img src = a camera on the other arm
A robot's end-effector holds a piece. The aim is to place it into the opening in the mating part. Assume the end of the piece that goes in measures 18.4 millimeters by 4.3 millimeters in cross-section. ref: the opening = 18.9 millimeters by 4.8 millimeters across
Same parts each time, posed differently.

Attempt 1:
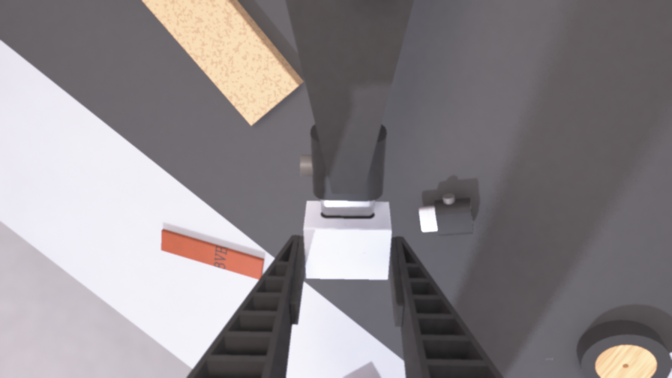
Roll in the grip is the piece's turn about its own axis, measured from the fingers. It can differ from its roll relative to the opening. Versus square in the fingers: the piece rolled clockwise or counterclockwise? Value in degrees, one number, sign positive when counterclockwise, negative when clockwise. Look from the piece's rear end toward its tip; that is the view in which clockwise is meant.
0
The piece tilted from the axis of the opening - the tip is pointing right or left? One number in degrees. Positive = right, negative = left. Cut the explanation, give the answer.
0
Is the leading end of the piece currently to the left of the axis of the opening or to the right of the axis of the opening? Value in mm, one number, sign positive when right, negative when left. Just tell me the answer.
0.0
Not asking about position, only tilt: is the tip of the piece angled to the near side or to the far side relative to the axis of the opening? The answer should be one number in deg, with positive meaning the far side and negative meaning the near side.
0
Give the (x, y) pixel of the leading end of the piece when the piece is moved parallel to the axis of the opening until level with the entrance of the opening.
(347, 214)
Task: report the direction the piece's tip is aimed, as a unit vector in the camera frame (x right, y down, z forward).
[0.01, 0.81, 0.59]

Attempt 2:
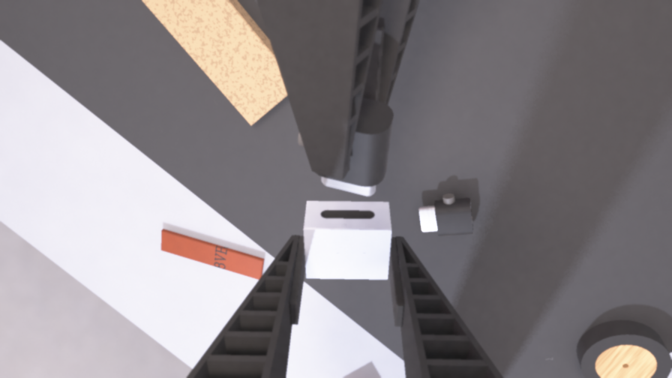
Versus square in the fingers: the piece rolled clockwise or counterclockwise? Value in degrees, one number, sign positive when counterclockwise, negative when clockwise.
8
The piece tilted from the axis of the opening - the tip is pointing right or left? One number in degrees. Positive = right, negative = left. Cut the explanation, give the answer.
-1
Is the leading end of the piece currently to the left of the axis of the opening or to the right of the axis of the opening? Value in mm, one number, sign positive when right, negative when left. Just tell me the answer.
0.1
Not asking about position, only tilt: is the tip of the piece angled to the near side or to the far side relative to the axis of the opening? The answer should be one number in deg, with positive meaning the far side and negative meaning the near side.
13
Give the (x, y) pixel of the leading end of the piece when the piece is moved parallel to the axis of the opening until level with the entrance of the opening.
(347, 217)
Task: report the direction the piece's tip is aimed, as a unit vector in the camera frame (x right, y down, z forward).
[-0.01, 0.65, 0.76]

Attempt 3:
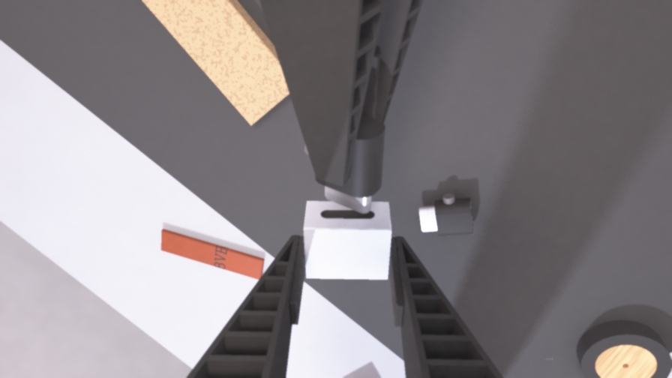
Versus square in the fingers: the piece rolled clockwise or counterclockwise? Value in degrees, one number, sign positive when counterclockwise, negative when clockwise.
-6
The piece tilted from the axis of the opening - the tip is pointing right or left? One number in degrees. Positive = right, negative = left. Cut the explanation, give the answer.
0
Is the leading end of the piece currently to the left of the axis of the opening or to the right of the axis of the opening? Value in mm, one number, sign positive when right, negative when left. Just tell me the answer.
-0.1
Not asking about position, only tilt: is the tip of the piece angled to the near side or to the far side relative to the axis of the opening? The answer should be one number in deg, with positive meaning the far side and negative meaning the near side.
0
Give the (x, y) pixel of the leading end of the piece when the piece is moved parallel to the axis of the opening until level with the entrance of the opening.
(347, 207)
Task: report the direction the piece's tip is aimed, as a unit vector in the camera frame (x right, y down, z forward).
[0.01, 0.81, 0.59]

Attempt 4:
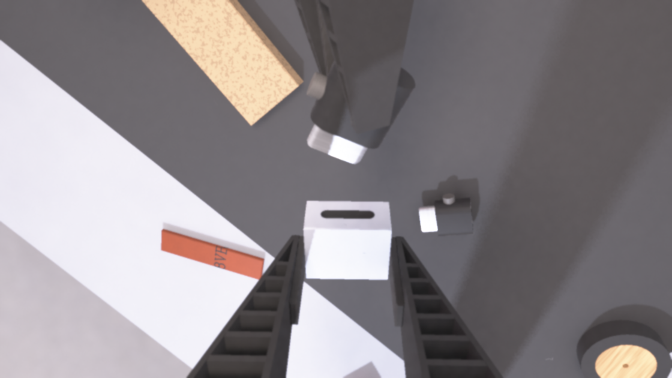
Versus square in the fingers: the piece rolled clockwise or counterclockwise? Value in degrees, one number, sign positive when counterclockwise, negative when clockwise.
-17
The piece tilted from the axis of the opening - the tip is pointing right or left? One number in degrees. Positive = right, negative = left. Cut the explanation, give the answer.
-24
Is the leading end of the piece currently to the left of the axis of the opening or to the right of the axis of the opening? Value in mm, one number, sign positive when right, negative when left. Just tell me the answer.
-4.9
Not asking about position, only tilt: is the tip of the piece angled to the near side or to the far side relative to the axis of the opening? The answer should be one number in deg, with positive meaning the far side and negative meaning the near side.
3
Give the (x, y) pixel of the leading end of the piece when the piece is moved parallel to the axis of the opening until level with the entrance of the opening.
(333, 213)
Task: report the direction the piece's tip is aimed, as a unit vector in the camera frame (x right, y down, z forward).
[-0.40, 0.71, 0.58]

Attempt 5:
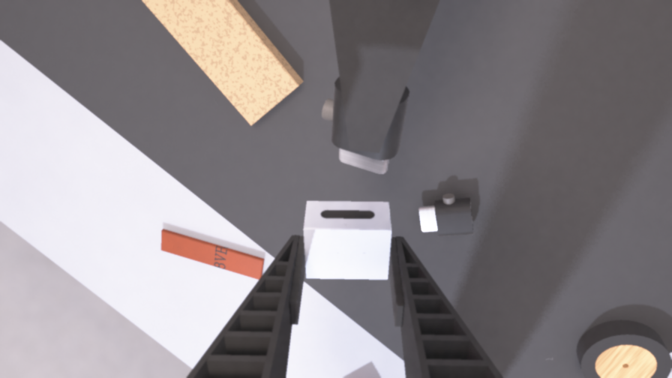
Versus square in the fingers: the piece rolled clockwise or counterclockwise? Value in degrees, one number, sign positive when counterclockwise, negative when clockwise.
-17
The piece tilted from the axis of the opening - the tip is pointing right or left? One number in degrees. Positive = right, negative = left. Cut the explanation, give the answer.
-4
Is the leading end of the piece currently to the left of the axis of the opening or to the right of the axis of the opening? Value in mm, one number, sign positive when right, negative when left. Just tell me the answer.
4.9
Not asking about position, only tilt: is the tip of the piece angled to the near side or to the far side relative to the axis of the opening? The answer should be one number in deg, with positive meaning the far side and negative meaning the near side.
7
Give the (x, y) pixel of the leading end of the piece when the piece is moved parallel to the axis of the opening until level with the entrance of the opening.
(361, 190)
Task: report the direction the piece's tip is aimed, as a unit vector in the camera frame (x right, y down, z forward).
[-0.05, 0.73, 0.68]

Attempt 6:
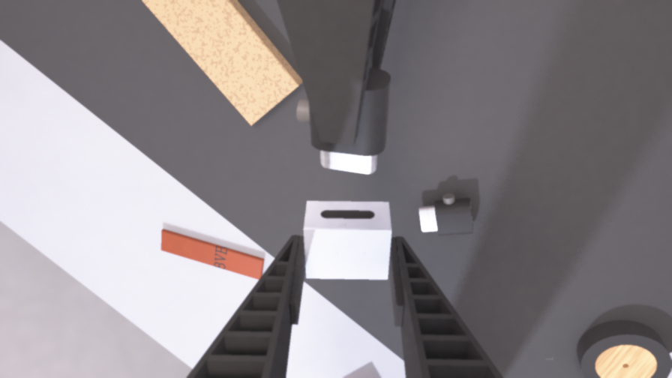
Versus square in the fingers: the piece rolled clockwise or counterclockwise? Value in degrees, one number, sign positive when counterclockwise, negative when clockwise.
2
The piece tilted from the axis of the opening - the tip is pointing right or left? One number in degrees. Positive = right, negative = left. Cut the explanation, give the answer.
0
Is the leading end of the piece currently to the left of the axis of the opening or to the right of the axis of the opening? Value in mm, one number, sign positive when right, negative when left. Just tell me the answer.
0.1
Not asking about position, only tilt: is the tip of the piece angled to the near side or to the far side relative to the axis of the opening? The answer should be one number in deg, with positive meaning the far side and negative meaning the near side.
3
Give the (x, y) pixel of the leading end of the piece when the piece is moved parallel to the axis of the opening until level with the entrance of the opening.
(347, 214)
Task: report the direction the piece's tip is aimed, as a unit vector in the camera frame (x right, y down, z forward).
[0.01, 0.78, 0.63]

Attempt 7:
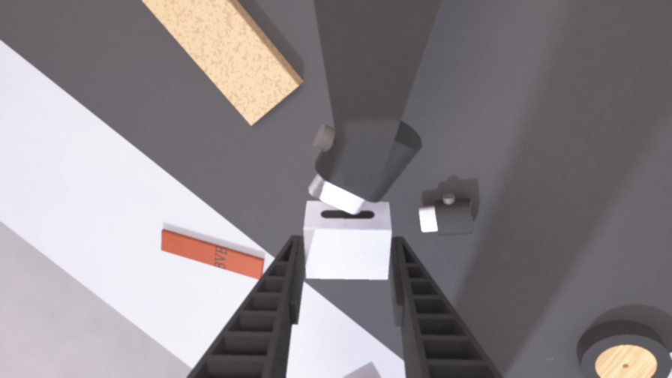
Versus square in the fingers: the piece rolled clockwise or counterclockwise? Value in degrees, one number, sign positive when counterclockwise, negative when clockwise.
0
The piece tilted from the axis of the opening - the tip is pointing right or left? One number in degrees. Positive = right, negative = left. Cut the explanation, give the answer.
-29
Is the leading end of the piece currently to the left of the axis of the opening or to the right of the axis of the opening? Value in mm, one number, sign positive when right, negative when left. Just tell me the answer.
-4.7
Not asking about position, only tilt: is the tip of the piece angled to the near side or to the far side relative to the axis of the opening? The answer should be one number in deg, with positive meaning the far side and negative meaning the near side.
1
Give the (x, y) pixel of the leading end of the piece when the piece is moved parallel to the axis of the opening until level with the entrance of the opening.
(333, 232)
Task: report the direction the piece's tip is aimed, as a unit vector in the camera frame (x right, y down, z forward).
[-0.48, 0.70, 0.53]

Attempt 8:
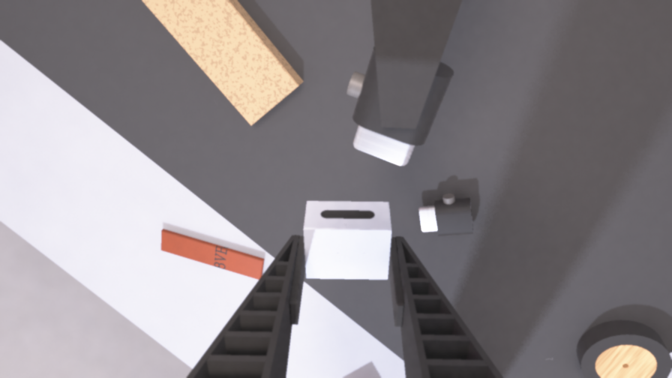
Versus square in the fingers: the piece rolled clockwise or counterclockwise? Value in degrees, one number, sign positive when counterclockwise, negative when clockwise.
-14
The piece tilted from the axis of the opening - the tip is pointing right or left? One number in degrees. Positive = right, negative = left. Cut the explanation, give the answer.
-15
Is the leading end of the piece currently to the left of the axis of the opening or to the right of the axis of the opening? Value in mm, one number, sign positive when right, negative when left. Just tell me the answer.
9.9
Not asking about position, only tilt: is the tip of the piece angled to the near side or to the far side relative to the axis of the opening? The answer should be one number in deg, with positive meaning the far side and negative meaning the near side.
-3
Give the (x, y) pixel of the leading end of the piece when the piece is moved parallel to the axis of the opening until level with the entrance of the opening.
(376, 215)
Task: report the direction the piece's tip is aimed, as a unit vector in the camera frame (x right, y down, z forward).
[-0.25, 0.80, 0.55]
